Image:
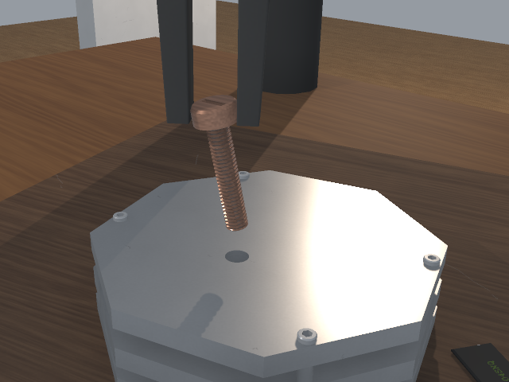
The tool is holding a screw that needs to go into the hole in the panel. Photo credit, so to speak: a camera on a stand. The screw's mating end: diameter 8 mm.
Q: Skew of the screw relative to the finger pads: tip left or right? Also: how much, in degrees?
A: 10° right
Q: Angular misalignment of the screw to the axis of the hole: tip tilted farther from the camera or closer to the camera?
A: Farther
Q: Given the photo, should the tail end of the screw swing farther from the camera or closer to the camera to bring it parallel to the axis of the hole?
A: Farther
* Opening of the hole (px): (236, 256)
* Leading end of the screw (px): (237, 225)
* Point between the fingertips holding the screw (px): (214, 119)
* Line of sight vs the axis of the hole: 59°
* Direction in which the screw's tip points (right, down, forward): [0.16, 0.88, 0.45]
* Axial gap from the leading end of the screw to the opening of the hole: 12.9 mm
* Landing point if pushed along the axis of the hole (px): (236, 257)
